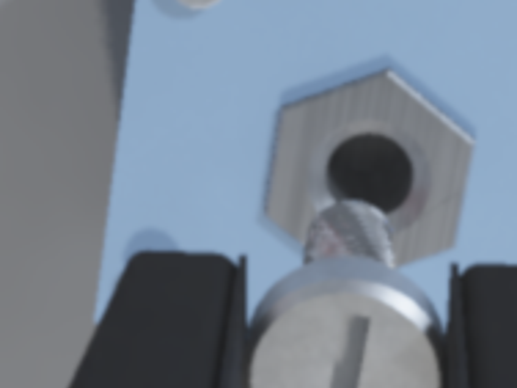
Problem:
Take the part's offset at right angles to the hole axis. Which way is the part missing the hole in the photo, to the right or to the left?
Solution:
It's missing it to the left.

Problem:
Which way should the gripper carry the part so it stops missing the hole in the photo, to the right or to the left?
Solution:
It should carry it to the right.
